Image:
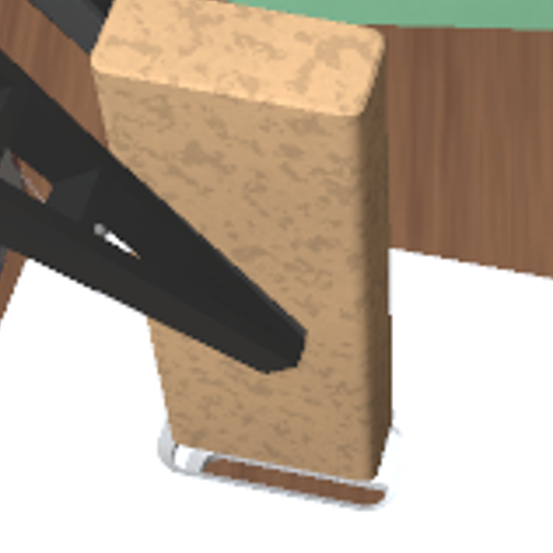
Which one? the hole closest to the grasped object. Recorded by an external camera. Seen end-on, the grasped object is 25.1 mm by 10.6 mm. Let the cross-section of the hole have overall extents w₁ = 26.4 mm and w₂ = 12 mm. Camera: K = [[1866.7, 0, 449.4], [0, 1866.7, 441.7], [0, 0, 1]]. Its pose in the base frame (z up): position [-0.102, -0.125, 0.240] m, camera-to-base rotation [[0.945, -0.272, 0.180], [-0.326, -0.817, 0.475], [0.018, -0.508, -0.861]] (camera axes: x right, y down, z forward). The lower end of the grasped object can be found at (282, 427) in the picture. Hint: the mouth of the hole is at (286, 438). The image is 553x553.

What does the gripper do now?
It's lined up and straight, so push it straight in.

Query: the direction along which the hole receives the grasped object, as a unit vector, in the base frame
[0.00, 0.00, -1.00]

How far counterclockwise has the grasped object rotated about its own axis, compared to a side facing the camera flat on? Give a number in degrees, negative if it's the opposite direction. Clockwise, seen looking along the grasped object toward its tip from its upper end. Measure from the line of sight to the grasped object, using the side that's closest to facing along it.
-21

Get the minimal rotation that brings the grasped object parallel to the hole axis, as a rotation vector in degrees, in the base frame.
[0, 0, 0]

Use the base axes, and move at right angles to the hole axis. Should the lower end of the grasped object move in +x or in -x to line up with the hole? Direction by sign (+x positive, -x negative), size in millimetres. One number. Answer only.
0

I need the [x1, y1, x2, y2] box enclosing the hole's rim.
[165, 375, 405, 502]

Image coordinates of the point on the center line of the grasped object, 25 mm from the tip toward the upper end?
(268, 306)

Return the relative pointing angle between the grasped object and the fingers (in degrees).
36

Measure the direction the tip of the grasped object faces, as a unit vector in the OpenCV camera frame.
[-0.02, 0.51, 0.86]

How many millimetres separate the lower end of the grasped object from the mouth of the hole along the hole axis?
2 mm

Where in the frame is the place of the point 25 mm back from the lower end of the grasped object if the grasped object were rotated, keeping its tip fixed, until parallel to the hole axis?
(269, 307)

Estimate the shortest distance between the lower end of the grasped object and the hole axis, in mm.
0
